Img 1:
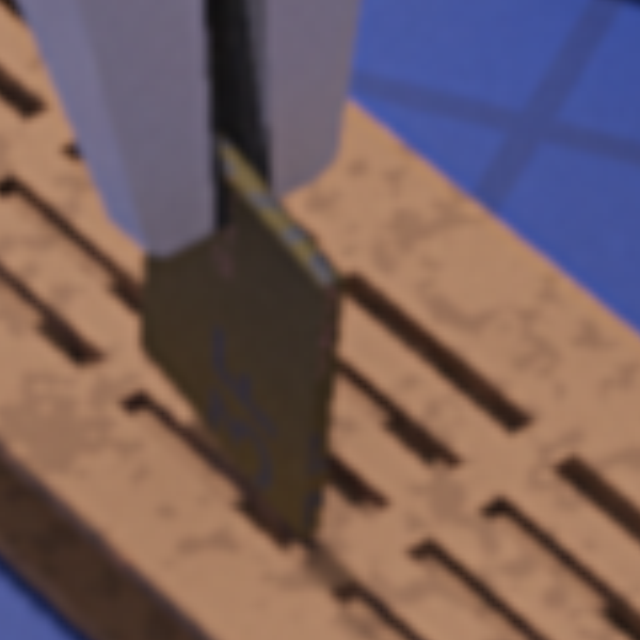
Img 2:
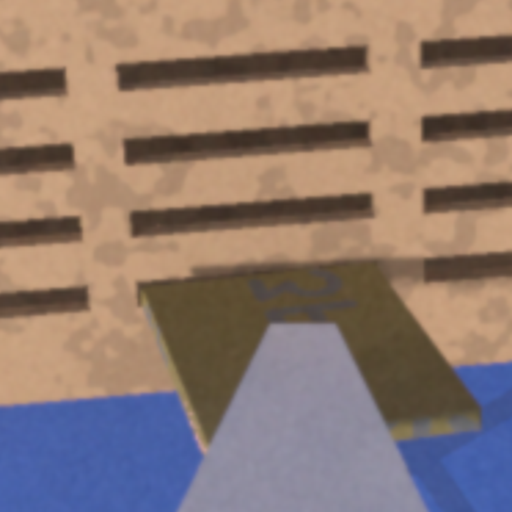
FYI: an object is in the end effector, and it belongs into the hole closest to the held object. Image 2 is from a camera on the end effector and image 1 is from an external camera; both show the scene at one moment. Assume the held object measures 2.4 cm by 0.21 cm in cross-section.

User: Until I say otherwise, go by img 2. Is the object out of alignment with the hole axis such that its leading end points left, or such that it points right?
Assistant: left
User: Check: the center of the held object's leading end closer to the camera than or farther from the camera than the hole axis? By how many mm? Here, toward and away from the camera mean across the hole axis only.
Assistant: 1.5 mm closer
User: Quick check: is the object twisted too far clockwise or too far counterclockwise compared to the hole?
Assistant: clockwise
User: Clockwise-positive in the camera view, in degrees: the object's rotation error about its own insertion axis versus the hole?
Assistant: 2.6°
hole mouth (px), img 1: (216, 473)
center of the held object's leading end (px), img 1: (229, 439)
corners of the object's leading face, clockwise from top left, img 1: (138, 349), (158, 339), (321, 530), (301, 541)
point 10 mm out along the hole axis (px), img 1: (210, 384)
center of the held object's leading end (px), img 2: (259, 283)
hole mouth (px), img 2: (257, 284)
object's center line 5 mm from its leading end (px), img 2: (271, 304)
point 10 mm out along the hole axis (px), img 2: (265, 327)
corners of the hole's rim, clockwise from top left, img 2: (135, 281), (377, 261), (378, 287), (137, 307)
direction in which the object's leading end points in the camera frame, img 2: [-0.26, -0.36, 0.90]
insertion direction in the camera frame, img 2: [-0.09, -0.38, 0.92]
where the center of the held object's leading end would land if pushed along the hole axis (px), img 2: (257, 271)
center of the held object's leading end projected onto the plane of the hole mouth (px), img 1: (230, 465)
